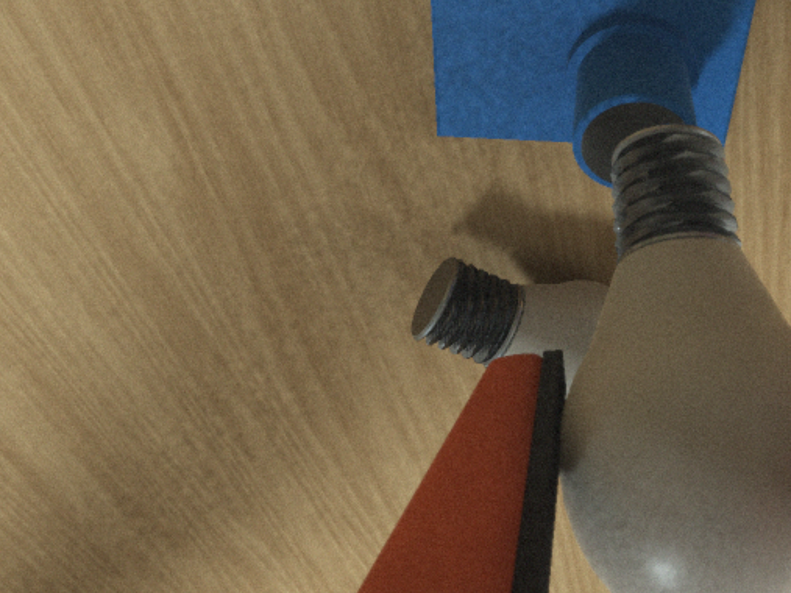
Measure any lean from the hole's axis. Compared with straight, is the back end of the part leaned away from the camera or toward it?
Away from the camera
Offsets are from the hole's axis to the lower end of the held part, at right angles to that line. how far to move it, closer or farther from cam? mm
farther, 6.0 mm
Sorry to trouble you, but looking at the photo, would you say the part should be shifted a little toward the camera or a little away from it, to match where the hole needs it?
away
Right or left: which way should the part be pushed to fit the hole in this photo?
It should be pushed to the left.
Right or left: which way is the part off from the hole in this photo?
It's off to the right.
